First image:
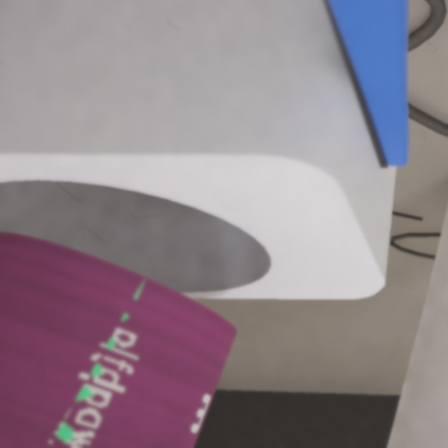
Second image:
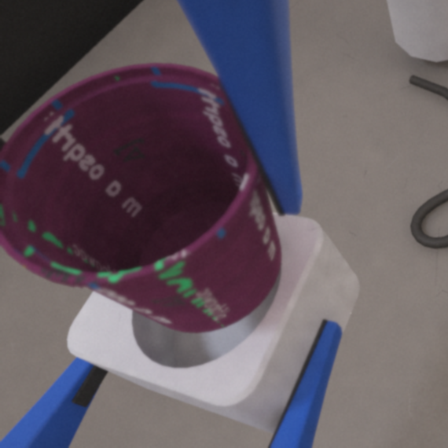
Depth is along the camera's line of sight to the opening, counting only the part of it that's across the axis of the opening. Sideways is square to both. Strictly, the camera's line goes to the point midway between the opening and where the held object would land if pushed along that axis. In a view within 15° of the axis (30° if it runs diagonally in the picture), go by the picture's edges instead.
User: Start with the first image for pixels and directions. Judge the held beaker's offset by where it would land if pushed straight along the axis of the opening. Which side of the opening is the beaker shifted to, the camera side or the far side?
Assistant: The far side, 4.5 mm.

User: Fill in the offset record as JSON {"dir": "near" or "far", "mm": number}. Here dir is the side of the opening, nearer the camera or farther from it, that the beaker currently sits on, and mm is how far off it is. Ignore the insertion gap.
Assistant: {"dir": "far", "mm": 4.5}

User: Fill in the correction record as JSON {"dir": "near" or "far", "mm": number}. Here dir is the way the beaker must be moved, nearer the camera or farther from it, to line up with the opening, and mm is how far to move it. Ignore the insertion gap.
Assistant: {"dir": "near", "mm": 4.5}

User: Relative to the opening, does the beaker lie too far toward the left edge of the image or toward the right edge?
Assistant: It lies too far toward the right edge.

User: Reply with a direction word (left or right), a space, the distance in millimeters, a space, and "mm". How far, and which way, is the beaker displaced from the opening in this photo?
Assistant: right 1.1 mm

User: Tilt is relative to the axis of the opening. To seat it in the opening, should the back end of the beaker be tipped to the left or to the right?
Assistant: right
